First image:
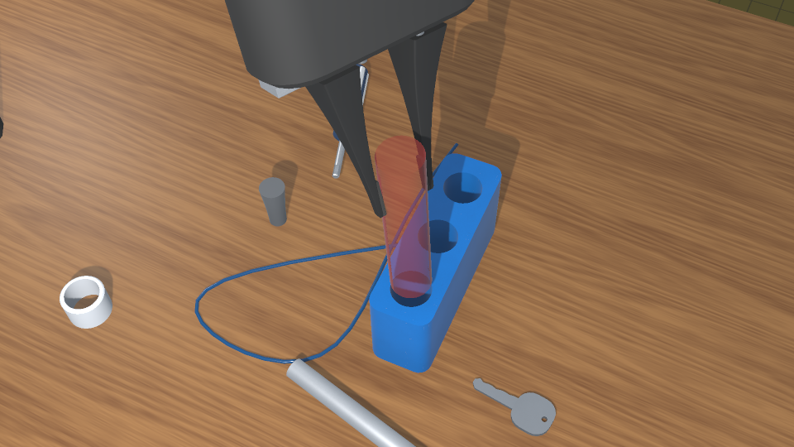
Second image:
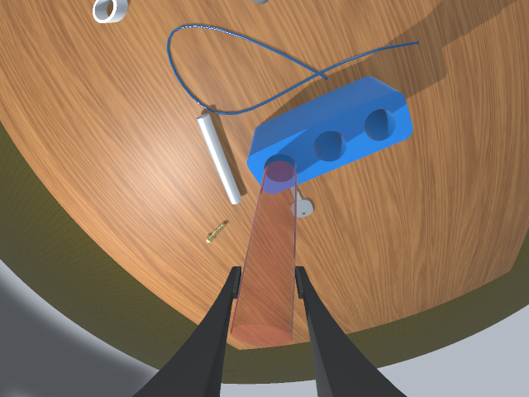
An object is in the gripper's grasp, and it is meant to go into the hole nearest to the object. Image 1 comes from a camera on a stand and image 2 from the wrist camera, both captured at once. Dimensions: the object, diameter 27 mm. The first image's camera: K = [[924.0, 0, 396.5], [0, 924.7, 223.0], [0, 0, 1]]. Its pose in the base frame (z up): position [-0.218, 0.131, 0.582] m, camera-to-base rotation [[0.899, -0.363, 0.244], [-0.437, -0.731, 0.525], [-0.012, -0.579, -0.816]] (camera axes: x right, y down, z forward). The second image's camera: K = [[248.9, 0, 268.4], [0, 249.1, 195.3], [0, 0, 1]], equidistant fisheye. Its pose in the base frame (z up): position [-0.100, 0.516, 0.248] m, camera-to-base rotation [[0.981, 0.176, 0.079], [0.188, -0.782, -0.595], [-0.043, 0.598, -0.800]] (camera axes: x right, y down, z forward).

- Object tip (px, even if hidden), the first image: (411, 280)
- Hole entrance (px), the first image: (411, 288)
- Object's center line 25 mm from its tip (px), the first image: (409, 260)
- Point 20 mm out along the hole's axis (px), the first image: (411, 272)
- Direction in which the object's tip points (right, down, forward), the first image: [0.06, 0.55, 0.83]
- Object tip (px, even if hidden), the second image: (280, 174)
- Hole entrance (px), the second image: (280, 168)
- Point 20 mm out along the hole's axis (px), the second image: (280, 181)
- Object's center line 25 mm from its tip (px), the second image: (278, 193)
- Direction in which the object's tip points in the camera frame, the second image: [0.10, -0.59, 0.80]
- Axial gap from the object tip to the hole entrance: 10 mm
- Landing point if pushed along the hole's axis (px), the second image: (280, 168)
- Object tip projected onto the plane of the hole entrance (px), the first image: (411, 288)

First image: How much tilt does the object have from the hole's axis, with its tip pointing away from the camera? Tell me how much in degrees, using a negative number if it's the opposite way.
2

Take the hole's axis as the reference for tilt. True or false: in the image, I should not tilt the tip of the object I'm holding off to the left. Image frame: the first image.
False

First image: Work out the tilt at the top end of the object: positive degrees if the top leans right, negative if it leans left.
-3°

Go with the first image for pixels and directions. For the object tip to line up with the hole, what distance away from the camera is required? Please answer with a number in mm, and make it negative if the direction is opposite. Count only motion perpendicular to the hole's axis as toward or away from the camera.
0

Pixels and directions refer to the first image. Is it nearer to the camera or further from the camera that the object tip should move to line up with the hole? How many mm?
0 mm

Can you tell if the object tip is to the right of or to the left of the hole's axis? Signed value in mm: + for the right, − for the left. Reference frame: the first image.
0

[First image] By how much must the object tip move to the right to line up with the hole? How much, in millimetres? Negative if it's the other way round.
0

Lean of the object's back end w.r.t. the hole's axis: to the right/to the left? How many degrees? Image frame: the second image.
3° left

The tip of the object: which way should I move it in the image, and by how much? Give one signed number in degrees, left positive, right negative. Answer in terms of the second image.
3°

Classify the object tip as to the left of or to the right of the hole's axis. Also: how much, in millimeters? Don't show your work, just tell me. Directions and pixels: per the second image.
0 mm
